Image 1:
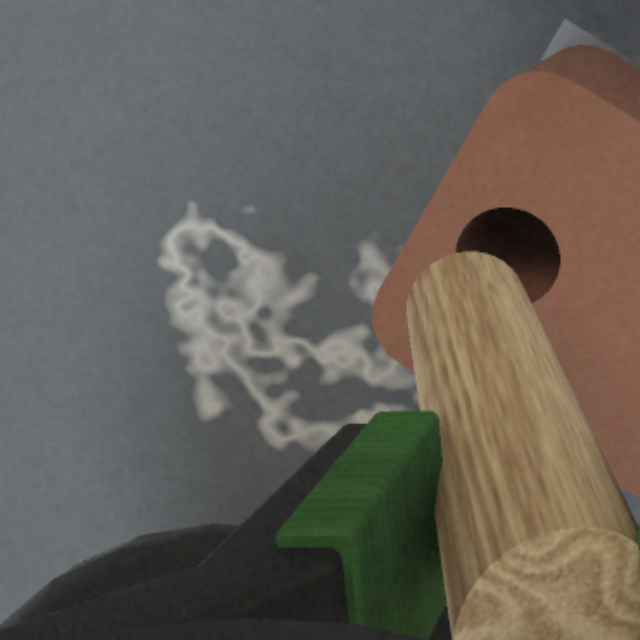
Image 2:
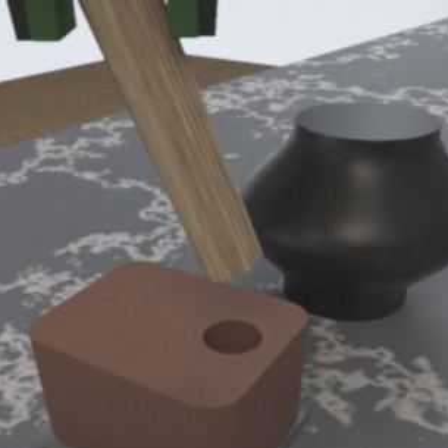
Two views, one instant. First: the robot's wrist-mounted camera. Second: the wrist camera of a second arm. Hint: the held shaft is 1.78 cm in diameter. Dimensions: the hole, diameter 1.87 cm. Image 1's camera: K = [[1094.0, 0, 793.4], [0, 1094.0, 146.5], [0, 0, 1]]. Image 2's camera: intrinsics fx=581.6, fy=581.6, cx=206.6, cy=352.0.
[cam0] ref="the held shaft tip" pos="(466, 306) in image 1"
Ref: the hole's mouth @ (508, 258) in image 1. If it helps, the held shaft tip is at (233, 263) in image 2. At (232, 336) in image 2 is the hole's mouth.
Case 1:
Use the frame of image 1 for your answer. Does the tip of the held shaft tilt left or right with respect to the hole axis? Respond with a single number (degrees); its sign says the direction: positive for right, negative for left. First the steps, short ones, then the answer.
Tip at (466, 306)
50 mm back along its center line: (508, 442)
If it were straight, that would be at (339, 460)
The difference has a component of 159.5 px right
At about 8.91 px/mm, that's 159.5 / 8.91 = 17.9 mm
Its rear end leans asin(17.9 / 50) = 21° that way, so its tip points left
=> -21
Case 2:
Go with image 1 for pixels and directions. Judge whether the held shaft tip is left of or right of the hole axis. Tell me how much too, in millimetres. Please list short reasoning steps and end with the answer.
Tip at (466, 306), hole at (508, 258)
Gap along the axis ≈ 25.7 mm
Pushed straight in, it lands at (507, 257)
Its miss has a component of 0.4 px left
Scale that way ≈ 5.6 px/mm
Offset = 0.4 / 5.6 = 0.1 mm
=> Left, 0.1 mm
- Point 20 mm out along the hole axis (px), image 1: (477, 295)
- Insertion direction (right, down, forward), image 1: [-0.01, -0.20, 0.98]
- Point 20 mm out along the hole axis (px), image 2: (232, 280)
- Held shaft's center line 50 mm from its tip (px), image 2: (160, 91)
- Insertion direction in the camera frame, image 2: [0.02, 0.81, 0.59]
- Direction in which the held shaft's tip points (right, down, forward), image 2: [0.38, 0.74, 0.55]
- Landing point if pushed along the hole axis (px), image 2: (232, 336)
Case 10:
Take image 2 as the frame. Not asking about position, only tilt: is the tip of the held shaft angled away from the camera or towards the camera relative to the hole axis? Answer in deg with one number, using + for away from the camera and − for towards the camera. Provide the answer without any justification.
1
